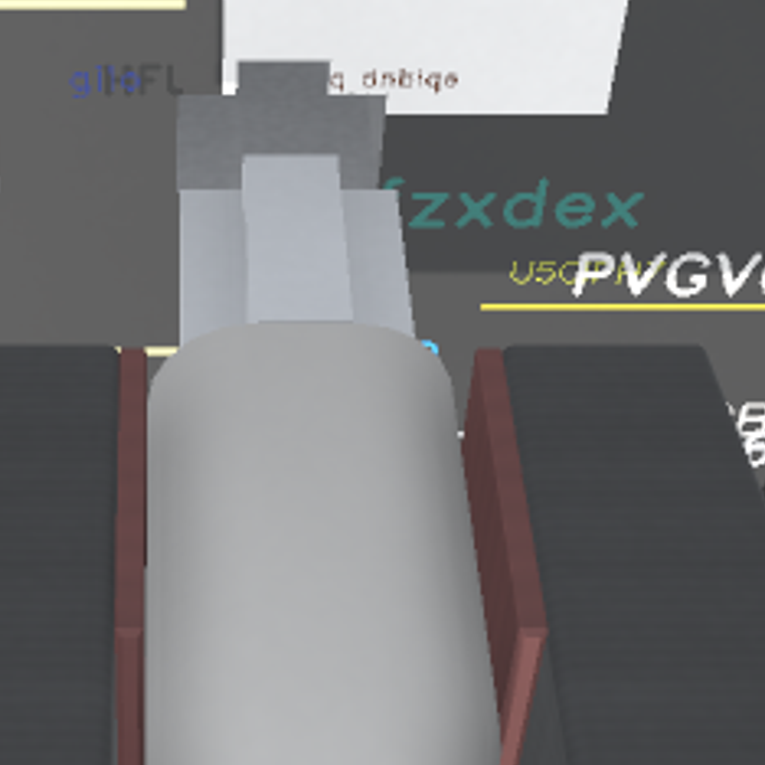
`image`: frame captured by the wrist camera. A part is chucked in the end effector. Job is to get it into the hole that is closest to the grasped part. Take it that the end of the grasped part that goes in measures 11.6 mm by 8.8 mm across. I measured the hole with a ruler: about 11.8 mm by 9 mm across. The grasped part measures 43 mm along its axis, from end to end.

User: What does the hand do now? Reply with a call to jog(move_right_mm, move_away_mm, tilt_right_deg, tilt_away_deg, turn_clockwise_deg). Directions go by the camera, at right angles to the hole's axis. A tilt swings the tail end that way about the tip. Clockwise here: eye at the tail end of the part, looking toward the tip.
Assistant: jog(0.0, 0.0, 0, 0, 0)
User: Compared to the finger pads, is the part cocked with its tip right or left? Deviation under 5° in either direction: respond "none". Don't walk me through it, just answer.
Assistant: none
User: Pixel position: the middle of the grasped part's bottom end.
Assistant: (285, 235)
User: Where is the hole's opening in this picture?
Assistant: (279, 144)
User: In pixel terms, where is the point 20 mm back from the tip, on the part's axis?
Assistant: (302, 495)
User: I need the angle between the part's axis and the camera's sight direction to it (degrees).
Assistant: 38.6
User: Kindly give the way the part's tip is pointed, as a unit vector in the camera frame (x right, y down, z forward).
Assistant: [0.00, -0.74, 0.67]
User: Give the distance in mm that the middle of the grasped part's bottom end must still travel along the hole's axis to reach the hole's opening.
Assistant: 8 mm
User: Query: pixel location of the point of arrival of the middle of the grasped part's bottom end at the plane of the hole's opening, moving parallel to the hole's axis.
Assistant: (279, 144)
